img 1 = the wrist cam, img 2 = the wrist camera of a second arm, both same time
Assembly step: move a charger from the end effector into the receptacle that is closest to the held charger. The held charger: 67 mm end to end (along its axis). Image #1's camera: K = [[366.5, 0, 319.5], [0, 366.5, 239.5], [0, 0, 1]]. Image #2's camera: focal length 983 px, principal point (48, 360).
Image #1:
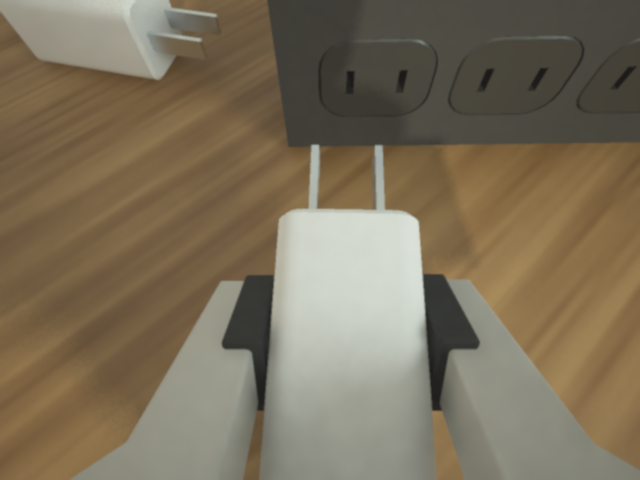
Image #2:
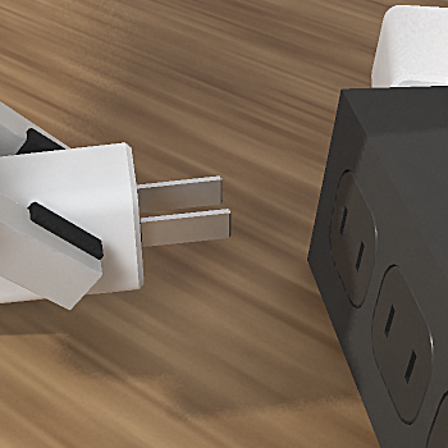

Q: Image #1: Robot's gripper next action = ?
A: Tilt the charger's rear end 3° to the right and 6° toward the viewer, pivoting on its leading end. Move the charger 7.7 mm to the right and 4.6 mm away from the viewer. Then push it straight in.
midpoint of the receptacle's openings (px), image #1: (375, 82)
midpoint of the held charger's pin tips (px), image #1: (346, 152)
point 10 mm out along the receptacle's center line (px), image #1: (378, 111)
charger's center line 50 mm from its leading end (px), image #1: (344, 417)
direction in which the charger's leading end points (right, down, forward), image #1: [0.03, -0.93, 0.36]
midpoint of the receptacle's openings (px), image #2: (351, 238)
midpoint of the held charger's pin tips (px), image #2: (226, 206)
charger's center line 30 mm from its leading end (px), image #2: (85, 221)
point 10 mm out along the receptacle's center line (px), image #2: (303, 240)
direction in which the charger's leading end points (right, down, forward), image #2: [0.99, -0.10, -0.08]
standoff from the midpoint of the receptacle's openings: 25.2 mm
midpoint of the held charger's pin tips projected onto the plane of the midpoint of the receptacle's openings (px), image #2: (344, 202)
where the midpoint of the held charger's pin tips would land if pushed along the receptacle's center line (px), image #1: (343, 70)
